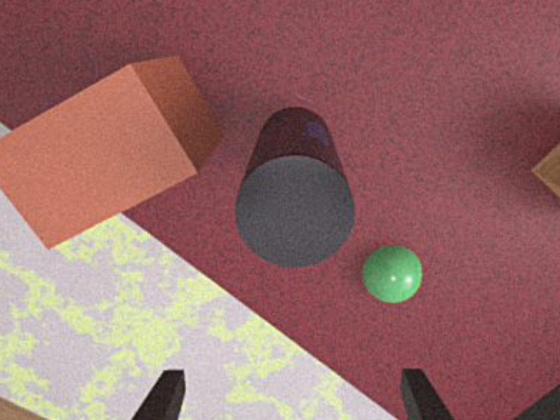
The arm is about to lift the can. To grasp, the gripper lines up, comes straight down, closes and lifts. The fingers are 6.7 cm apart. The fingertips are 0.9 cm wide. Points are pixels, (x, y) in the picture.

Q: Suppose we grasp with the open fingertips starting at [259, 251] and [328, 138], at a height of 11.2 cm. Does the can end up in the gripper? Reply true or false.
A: true
